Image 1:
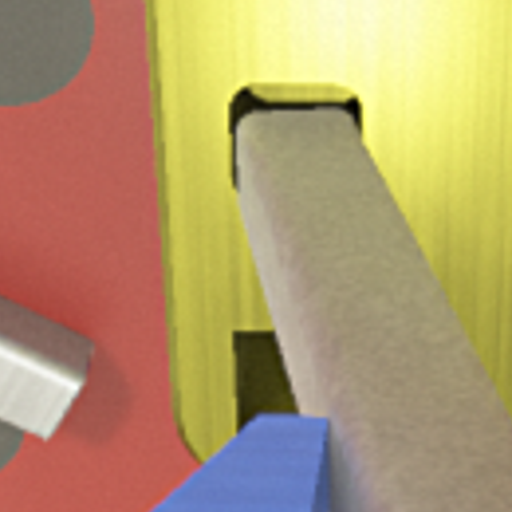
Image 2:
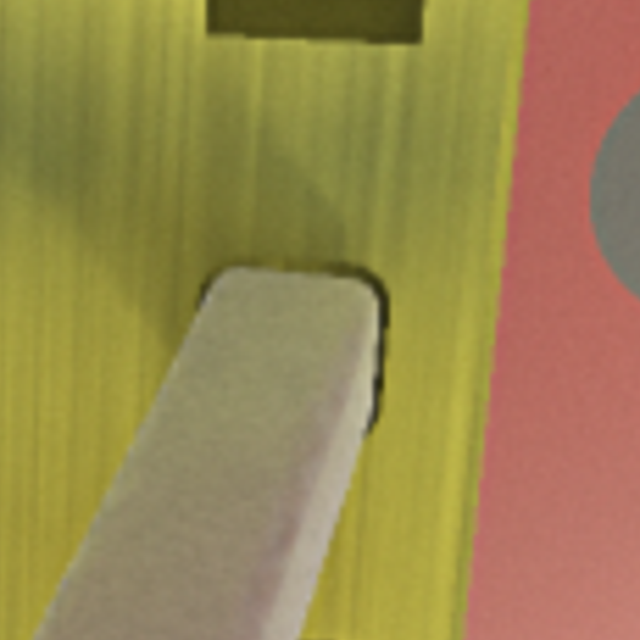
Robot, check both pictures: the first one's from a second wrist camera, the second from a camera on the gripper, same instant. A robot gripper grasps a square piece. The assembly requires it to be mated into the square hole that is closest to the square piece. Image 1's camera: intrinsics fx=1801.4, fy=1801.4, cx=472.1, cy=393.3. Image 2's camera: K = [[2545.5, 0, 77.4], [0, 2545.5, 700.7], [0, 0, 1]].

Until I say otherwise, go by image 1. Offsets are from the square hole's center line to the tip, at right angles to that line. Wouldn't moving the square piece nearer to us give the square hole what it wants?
Yes
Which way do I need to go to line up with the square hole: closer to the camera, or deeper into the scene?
Closer to the camera.
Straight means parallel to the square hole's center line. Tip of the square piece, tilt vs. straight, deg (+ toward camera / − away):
-8°
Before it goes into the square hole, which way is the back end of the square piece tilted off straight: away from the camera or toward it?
The back end is tilted 8° toward the camera.
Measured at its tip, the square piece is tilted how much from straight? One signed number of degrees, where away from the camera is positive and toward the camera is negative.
+8°
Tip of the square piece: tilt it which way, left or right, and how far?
9° to the right
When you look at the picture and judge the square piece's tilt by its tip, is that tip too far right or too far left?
The tip is too far left.
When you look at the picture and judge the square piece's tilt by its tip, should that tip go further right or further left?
The tip should go further right.
